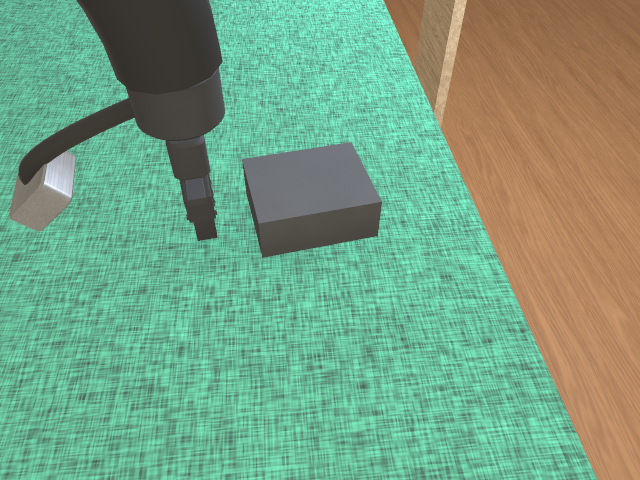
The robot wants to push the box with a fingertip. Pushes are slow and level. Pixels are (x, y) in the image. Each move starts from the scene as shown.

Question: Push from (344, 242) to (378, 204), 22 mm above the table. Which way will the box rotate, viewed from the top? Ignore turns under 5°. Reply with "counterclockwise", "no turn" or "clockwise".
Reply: counterclockwise

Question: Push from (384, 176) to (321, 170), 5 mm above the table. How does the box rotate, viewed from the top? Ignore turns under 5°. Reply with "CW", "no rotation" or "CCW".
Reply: CCW
